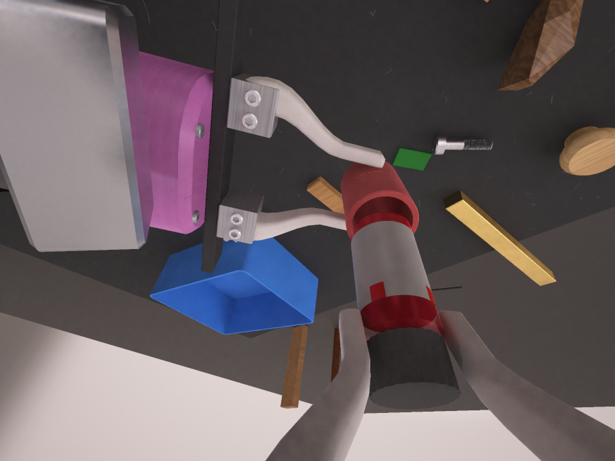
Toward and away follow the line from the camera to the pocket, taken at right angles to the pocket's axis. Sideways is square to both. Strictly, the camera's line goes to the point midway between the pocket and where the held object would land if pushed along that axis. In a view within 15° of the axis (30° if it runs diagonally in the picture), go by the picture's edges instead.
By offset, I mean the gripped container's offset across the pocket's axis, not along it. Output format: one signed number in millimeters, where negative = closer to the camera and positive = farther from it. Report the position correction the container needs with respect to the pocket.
1
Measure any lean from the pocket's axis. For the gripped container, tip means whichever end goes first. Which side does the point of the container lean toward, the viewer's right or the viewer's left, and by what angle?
The viewer's right, 4.2°
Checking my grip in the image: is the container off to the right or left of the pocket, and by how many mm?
Left, 2 mm
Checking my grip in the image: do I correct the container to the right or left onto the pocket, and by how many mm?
Right, 2 mm
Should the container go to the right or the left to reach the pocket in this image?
The right
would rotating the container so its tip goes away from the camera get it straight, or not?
yes
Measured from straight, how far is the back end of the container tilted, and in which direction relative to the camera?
12.3°, away from the camera
